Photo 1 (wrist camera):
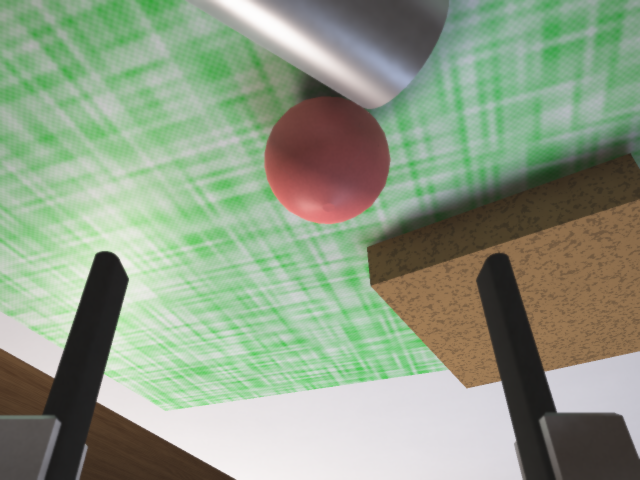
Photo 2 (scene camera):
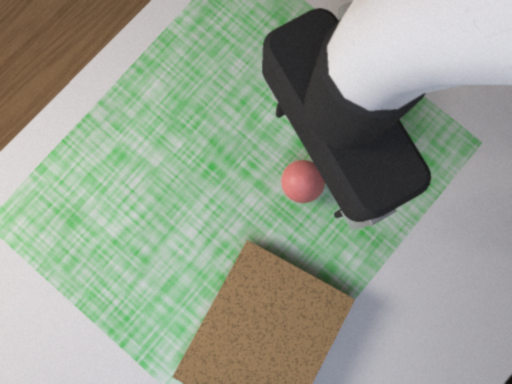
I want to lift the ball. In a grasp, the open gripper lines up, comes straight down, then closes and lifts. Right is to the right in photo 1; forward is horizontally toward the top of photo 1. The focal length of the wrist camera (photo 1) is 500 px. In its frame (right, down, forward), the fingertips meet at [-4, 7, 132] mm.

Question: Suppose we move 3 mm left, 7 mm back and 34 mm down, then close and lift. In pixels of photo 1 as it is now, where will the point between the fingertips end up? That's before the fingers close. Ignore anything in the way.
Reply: [296, 191]

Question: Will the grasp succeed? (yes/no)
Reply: no

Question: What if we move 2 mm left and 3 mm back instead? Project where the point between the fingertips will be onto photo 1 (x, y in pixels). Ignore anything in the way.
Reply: [298, 274]

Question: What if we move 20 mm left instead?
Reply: [228, 268]

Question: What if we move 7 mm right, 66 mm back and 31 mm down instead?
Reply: [324, 298]

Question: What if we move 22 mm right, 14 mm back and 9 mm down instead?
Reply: [379, 270]

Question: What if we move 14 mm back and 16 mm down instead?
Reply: [305, 251]

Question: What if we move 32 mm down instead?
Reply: [304, 181]

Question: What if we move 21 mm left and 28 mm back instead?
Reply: [239, 320]

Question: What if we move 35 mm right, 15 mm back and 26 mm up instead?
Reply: [442, 379]
